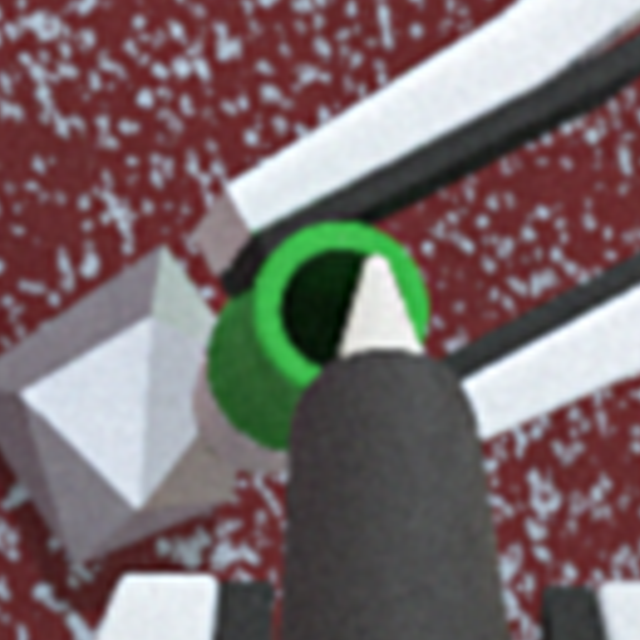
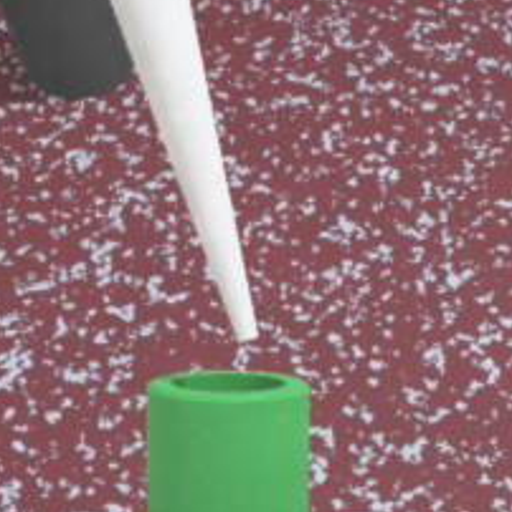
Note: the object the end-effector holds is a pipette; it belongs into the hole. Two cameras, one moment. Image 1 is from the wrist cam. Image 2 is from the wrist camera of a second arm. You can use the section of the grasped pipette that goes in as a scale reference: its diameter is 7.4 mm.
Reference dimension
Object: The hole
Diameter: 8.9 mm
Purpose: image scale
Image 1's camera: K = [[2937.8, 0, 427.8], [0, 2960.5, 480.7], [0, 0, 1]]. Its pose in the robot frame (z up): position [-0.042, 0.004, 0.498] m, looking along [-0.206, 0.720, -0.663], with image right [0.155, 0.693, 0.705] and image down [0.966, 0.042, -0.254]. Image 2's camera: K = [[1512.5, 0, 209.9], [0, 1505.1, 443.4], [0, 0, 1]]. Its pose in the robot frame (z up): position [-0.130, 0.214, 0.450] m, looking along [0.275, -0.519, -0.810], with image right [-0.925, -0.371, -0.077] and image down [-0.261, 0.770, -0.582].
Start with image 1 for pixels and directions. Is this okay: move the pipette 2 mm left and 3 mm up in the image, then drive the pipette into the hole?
Not yet. That move goes the wrong way. Swing the pipette's tail end 4° right and 20° up in the image, pivoting on its tip. Shift the pipette 2 mm left and 3 mm down in the image. Then guide it straight in.
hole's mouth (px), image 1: (341,309)
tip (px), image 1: (376,266)
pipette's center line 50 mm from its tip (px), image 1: (387,502)
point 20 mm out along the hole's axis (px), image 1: (362,284)
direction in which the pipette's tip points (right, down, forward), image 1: [-0.03, -0.32, 0.95]
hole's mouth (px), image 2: (228,382)
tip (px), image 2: (248,339)
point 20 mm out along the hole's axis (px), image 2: (229,118)
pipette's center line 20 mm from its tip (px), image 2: (174,83)
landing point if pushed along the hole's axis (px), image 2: (247,389)
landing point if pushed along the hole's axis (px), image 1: (372,271)

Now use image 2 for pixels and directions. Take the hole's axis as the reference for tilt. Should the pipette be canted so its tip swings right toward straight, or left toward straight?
Left

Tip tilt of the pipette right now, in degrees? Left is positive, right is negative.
-16°
